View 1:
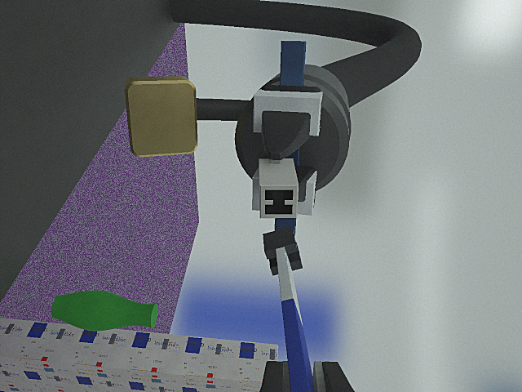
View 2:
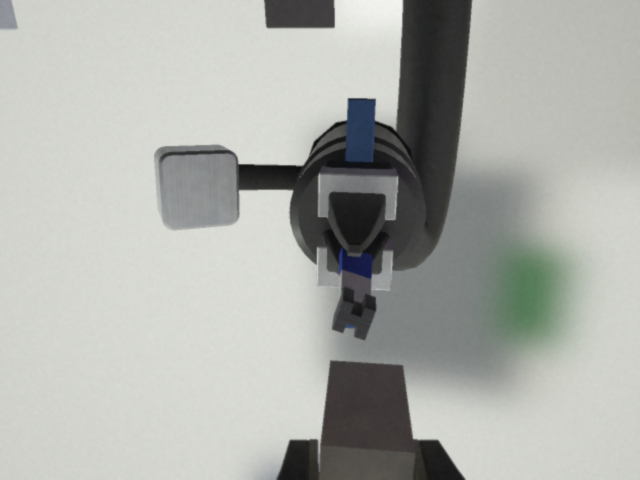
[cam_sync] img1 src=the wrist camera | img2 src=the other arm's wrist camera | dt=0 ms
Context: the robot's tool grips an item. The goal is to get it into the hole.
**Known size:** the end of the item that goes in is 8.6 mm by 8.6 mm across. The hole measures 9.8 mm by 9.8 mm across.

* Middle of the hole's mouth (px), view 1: [278, 202]
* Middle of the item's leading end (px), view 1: [280, 241]
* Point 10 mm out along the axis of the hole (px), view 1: [280, 216]
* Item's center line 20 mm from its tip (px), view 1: [287, 286]
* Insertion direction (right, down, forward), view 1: [0.00, -0.45, 0.89]
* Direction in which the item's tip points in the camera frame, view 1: [-0.03, -0.45, 0.89]
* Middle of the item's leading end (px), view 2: [353, 320]
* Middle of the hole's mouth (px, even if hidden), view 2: [364, 392]
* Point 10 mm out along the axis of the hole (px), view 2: [364, 365]
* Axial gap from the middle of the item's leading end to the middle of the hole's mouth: 28.6 mm
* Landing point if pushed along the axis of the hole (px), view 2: [351, 387]
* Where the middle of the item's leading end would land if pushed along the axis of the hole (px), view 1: [276, 195]
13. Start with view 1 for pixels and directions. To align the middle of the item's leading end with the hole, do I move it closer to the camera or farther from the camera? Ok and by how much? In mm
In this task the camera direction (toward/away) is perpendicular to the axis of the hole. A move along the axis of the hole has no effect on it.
2.7 mm farther
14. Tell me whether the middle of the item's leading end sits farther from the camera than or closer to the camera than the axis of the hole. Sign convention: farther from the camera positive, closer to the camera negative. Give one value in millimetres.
-2.7
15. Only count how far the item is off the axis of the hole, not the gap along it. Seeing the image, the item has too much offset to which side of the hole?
The left
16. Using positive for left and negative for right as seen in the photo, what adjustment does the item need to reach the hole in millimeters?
-0.7 mm
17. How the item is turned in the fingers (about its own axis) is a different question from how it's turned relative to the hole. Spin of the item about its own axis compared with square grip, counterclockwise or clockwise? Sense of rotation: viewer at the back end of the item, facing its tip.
Counterclockwise
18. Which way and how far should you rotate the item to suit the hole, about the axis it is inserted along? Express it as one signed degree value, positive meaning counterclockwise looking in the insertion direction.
-16.2°
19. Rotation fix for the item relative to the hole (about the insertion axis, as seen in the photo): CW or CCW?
CW
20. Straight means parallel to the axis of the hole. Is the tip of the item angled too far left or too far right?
Too far left
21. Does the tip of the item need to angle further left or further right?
Further right
